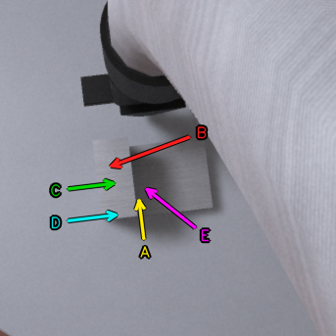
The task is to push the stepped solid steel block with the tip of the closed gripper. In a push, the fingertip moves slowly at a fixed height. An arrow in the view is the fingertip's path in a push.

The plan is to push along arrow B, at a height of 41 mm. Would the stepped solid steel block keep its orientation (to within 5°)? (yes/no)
no
